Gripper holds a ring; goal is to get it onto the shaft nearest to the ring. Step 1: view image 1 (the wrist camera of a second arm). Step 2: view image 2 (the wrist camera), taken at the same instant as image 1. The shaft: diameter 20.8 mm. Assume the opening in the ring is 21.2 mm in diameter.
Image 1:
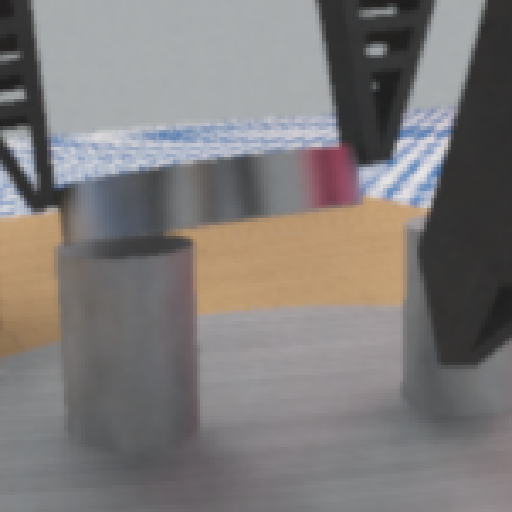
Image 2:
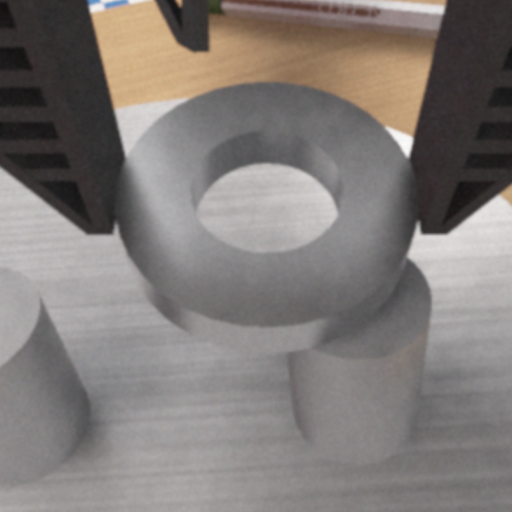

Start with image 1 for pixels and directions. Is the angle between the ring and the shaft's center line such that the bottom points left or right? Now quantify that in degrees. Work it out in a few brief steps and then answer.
Bottom at x=213, y=224
10 mm back along its center line: x=203, y=153
If it were straight, that would be at x=211, y=152
The difference has a component of 7.1 px left
At about 7.24 px/mm, that's 7.1 / 7.24 = 1.0 mm
Its back end leans asin(1.0 / 10) = 6° that way, so its bottom points right
So: 6° right
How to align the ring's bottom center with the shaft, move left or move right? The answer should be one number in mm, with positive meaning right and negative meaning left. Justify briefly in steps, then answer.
Bottom at x=213, y=224, shaft at x=124, y=244
Gap along the axis ≈ 4.2 mm
Pushed straight on, it lands at x=214, y=255
Its miss has a component of 89.5 px right
Scale that way ≈ 6.93 px/mm
Offset = 89.5 / 6.93 = 12.9 mm
So: -12.9
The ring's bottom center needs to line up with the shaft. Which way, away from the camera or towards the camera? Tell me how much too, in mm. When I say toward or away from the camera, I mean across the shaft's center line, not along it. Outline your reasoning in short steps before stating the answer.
Image 1: bottom at x=213, y=224, shaft at x=124, y=244
Image 2: bottom at x=267, y=219, shaft at x=355, y=294
Let g be the gap along the axis, d the offset away from image 1's camera, and s the offset to the right in image 1
s ≈ 12.9 mm
In image 1 it looks 2.1 mm out along the axis: 0.98 g + 0.19 d - 0.01 s = 2.1
In image 2 it looks 10.6 mm out along the axis: 0.62 g - 0.78 d - 0.01 s = 10.6
Solving: g = 4.3 mm, d = -10.4 mm
So: 10.4 mm away
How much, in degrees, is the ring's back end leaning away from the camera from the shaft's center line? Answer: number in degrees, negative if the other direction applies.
10
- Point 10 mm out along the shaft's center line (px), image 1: x=121, y=177
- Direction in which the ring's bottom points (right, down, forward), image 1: [0.14, 0.99, 0.04]
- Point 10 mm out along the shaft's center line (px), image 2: x=355, y=246
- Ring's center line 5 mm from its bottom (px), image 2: x=267, y=199
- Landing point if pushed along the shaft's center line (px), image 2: x=269, y=239
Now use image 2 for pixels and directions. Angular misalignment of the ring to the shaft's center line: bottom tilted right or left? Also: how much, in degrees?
5° left
